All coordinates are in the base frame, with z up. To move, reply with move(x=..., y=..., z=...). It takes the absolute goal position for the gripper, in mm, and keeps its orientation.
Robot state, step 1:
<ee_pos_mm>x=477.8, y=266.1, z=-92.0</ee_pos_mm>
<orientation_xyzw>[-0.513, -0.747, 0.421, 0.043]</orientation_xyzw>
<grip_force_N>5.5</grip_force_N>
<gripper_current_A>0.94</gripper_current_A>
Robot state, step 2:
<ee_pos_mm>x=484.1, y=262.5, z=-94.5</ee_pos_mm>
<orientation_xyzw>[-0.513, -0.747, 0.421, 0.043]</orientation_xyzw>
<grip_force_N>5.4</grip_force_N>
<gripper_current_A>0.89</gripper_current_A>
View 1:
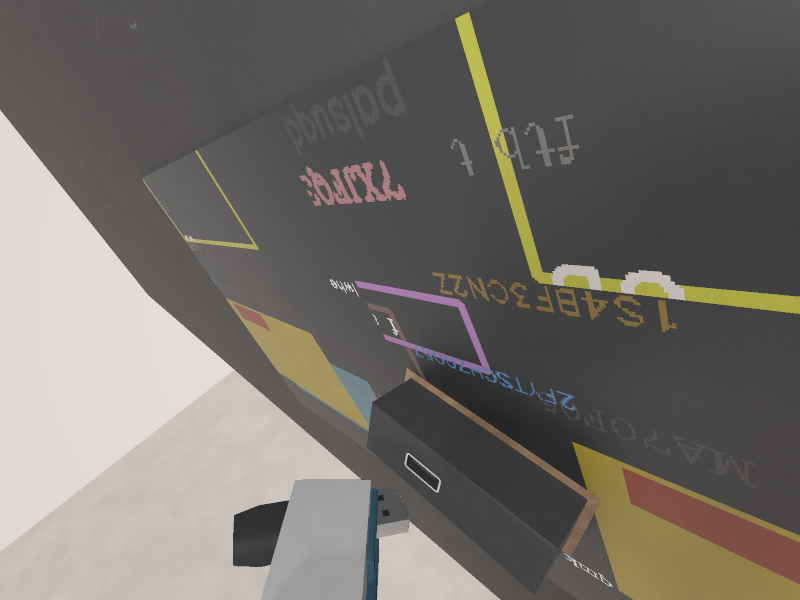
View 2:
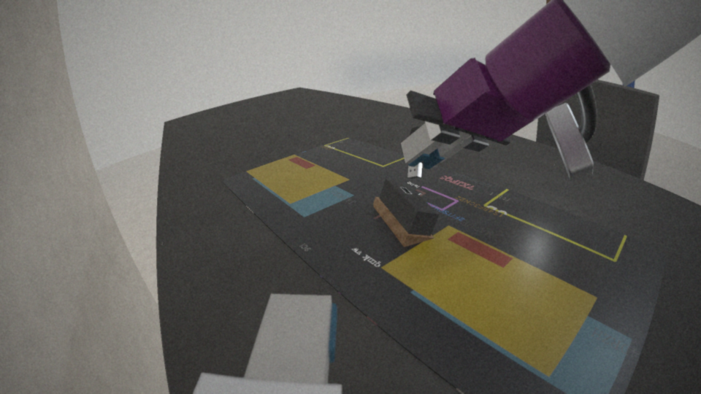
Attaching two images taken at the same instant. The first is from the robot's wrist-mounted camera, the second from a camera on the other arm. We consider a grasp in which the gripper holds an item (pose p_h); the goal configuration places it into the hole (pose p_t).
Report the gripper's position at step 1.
x=477.8, y=266.1, z=-92.0
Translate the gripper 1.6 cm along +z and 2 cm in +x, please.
move(x=504.1, y=262.5, z=-78.5)
